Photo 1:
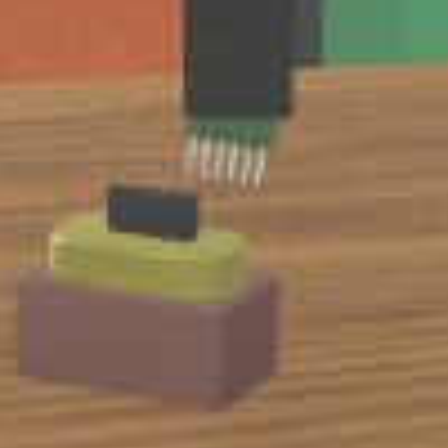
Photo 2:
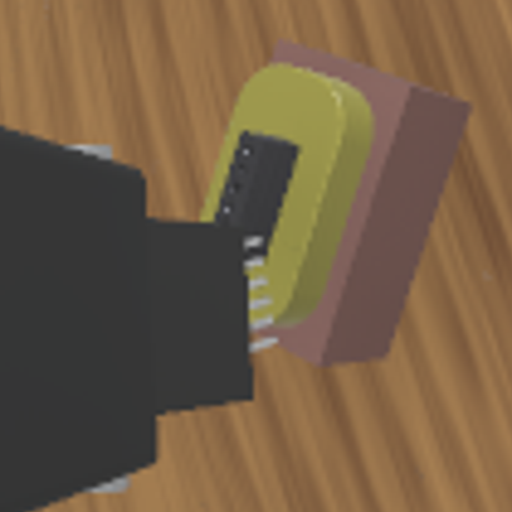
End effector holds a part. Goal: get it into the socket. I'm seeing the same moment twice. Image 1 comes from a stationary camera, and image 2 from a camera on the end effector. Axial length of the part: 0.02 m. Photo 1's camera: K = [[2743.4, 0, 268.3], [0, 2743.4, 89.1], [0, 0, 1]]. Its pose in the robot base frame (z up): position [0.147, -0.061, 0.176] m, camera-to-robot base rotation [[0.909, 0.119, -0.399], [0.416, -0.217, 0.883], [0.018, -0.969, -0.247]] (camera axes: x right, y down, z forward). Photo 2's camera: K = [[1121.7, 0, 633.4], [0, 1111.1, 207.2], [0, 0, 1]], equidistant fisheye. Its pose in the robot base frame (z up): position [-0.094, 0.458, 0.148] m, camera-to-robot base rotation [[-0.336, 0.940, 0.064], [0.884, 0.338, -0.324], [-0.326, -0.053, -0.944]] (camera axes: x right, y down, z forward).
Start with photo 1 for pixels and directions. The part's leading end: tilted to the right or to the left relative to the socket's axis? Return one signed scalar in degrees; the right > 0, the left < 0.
-10

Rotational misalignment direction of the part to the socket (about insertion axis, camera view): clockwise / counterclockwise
counterclockwise

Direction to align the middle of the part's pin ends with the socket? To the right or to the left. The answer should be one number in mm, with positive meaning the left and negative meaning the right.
13

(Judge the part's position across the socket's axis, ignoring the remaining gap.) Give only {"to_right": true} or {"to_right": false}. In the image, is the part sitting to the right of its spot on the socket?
{"to_right": true}

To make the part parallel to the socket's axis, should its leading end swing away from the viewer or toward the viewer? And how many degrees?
3° toward

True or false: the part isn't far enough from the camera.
False
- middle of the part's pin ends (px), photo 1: [222, 176]
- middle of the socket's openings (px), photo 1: [153, 191]
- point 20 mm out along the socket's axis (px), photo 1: [154, 84]
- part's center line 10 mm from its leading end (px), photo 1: [232, 126]
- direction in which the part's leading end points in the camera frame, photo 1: [-0.19, 0.94, 0.29]
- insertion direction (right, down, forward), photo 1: [-0.02, 0.97, 0.25]
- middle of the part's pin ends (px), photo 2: [266, 290]
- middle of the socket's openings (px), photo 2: [233, 196]
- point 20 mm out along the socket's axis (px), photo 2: [126, 186]
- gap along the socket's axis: 1 mm
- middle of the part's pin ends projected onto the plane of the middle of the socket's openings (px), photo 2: [272, 290]
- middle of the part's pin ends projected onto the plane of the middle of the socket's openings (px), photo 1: [222, 183]

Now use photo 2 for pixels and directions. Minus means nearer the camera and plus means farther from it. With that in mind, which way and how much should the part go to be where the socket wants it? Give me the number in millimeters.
+7 mm

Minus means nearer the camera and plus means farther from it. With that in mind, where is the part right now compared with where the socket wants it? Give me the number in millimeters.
-7 mm
